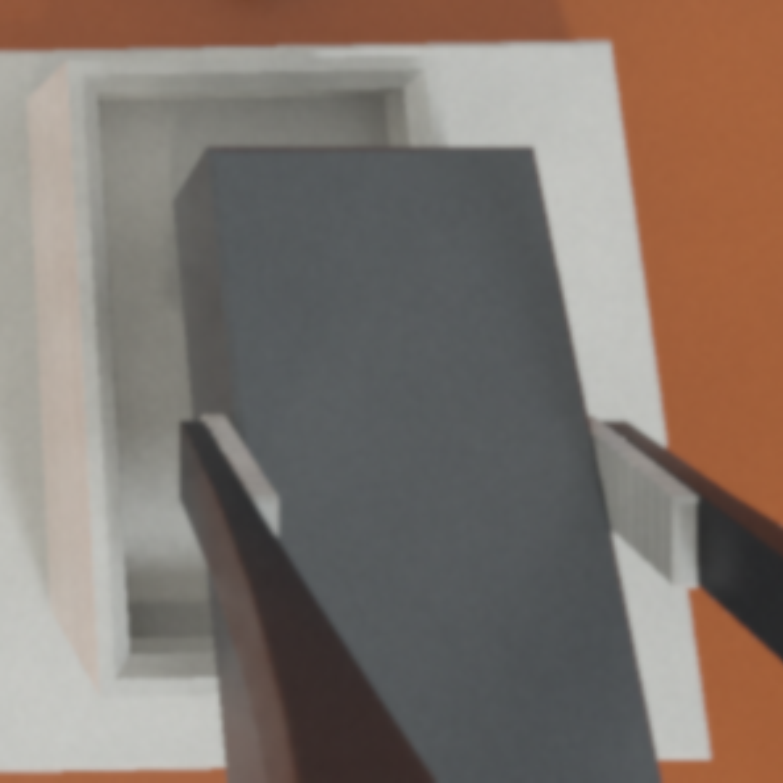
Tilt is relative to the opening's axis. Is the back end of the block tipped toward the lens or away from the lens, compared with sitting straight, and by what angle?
Toward the lens, 4.4°
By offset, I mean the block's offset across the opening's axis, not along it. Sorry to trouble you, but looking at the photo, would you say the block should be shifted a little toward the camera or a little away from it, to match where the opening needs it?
toward
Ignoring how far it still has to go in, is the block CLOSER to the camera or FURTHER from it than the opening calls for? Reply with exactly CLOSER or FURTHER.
FURTHER
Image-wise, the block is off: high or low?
Low
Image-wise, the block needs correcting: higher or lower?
Higher
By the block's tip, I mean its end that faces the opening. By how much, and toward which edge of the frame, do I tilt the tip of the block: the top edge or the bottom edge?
12.1° toward the top edge
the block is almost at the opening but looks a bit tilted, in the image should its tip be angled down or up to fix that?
its tip should be angled up.
